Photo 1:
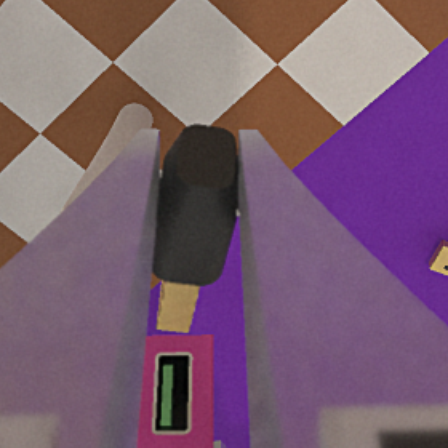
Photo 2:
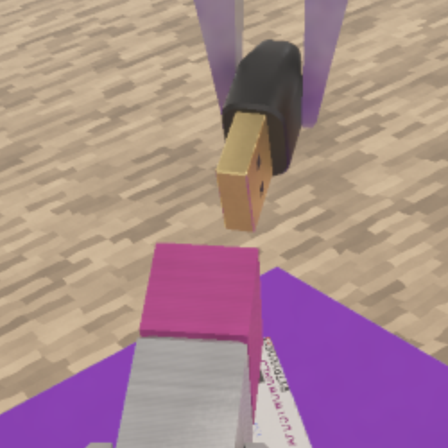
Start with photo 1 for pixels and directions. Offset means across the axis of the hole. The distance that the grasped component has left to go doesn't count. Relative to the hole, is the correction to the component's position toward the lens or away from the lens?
Toward the lens
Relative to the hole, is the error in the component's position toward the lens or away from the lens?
Away from the lens
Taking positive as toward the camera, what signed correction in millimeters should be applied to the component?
+4.2 mm
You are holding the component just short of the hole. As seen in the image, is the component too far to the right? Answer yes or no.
Yes
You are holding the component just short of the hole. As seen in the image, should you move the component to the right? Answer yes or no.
No
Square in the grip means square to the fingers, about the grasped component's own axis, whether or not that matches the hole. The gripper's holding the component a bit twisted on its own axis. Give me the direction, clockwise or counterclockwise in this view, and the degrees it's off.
Clockwise, 3°
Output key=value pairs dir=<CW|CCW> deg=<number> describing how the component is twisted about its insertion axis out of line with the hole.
dir=CW deg=3
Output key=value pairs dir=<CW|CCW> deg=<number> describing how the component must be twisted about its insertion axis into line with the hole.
dir=CCW deg=3
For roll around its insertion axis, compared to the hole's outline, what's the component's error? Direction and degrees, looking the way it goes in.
Clockwise 3°
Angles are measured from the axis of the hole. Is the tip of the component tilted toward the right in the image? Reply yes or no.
no
